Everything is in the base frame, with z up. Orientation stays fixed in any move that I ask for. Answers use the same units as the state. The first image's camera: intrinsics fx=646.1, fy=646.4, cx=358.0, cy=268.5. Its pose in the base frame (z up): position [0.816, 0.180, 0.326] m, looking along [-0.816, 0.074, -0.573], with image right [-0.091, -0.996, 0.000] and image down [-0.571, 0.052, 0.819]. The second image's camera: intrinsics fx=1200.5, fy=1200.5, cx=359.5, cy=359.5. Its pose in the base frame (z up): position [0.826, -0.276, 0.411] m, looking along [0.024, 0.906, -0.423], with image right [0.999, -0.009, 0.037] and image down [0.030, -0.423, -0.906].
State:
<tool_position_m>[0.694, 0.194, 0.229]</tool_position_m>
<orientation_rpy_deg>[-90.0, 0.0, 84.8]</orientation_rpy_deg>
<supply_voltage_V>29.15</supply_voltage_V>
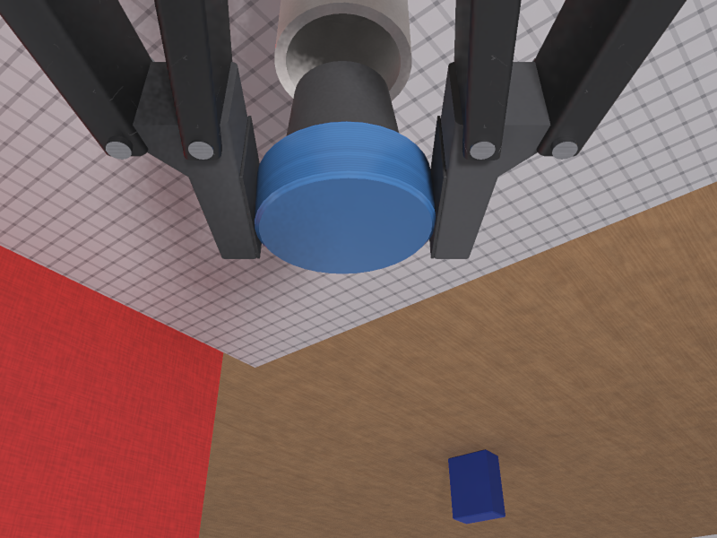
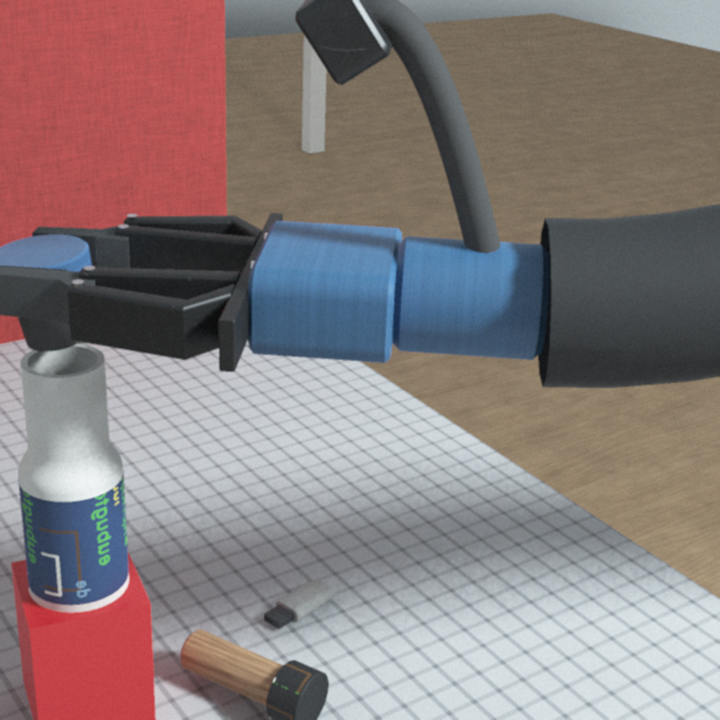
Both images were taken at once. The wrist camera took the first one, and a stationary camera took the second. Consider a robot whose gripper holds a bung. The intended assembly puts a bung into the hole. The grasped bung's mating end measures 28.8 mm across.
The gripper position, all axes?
[0.694, 0.194, 0.229]
